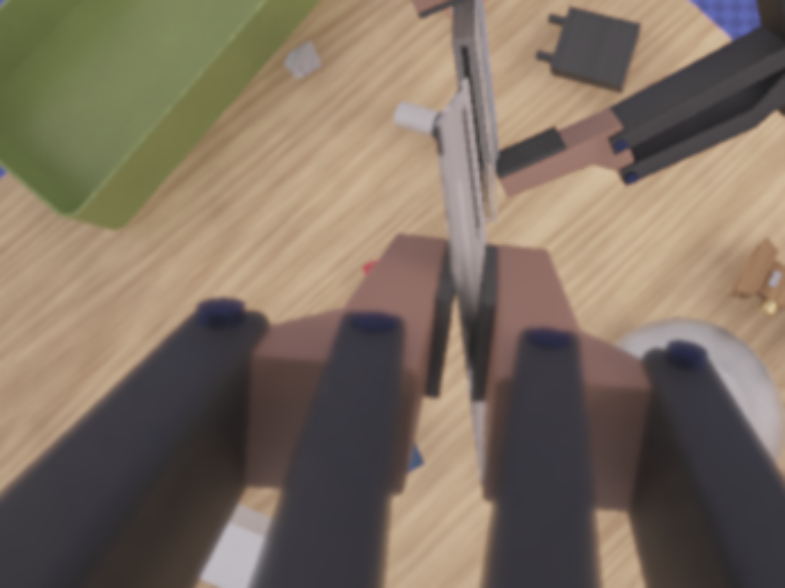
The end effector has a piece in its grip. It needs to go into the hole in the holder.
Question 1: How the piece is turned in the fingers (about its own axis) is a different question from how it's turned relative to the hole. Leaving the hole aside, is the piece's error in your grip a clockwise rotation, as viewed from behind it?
No
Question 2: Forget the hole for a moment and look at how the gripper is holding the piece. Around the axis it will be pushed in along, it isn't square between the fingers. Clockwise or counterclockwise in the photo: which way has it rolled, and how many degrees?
counterclockwise, 13 degrees
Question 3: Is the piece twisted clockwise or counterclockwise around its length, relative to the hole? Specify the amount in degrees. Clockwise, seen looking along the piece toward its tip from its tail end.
0°
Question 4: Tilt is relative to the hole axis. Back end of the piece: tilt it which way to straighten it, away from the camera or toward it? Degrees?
Away from the camera, 21°
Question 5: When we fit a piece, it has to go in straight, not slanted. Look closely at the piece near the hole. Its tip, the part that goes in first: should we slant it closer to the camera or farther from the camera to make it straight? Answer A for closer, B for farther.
A
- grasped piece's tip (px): (478, 184)
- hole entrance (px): (476, 138)
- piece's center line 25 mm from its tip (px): (475, 208)
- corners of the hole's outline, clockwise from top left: (460, 49), (467, 48), (489, 216), (483, 216)
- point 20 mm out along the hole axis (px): (476, 178)
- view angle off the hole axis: 30°
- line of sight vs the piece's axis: 13°
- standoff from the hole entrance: 20.8 mm
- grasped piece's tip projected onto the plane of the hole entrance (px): (478, 143)
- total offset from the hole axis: 1.5 mm
